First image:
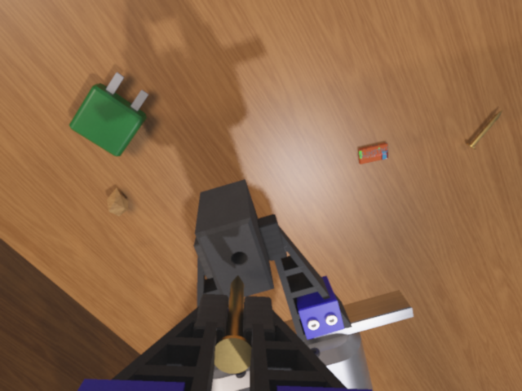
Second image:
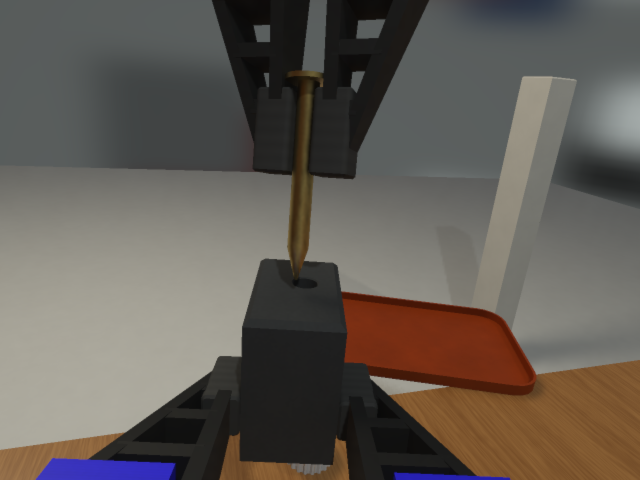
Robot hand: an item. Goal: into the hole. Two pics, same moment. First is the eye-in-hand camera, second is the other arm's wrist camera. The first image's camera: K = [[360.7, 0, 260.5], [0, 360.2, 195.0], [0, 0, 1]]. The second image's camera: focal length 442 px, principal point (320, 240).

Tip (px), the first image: (237, 276)
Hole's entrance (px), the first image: (239, 258)
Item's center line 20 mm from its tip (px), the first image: (235, 307)
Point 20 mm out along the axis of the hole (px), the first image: (241, 298)
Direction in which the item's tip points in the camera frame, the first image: [-0.03, -0.24, 0.97]
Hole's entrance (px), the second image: (305, 282)
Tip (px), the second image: (295, 279)
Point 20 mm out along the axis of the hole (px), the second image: (311, 195)
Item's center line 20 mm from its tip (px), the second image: (302, 184)
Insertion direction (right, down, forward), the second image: [-0.08, 0.94, 0.33]
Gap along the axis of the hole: 0.0029 m
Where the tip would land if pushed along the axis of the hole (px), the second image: (294, 291)
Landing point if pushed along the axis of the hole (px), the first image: (237, 270)

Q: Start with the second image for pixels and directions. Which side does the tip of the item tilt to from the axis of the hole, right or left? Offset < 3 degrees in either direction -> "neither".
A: neither

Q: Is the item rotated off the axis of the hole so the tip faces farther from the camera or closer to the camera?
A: Closer

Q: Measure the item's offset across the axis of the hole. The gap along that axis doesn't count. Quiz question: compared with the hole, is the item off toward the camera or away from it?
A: Toward it
